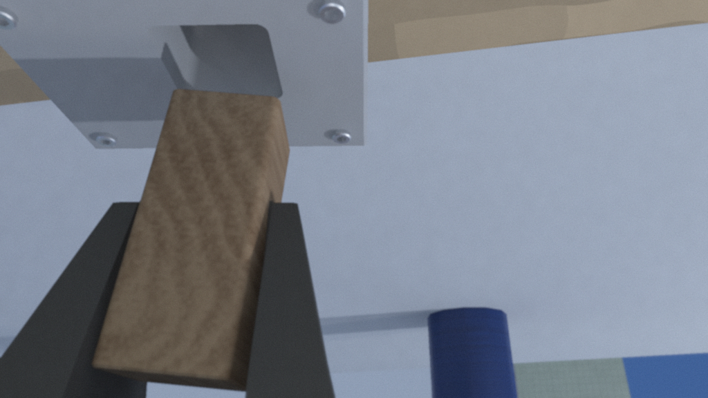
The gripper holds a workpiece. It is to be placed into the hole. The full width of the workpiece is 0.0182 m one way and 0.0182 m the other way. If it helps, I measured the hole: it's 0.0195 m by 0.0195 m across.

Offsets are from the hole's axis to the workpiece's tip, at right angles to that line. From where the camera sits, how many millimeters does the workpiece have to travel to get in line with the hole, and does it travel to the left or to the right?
3.8 mm, to the left
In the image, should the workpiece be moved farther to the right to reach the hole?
No
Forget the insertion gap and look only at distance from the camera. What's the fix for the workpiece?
Move it toward the camera.
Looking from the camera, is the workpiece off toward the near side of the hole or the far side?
Far side
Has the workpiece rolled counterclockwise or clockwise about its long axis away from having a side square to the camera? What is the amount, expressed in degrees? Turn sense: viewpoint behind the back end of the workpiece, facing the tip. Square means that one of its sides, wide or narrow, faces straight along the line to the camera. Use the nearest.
Counterclockwise, 18 degrees
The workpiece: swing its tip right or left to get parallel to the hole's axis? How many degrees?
Left, 5 degrees
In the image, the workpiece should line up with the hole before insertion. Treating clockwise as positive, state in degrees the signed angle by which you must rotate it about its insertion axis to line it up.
-2°
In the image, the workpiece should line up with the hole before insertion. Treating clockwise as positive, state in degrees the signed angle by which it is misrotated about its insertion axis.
+2°
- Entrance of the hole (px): [220, 65]
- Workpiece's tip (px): [236, 122]
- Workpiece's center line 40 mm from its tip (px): [185, 348]
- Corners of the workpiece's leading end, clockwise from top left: [170, 86], [280, 95], [291, 152], [199, 144]
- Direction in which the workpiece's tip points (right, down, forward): [0.09, -0.90, 0.43]
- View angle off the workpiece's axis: 58 degrees
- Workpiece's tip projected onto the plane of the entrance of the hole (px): [239, 89]
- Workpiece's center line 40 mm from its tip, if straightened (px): [209, 350]
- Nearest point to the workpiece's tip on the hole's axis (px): [215, 100]
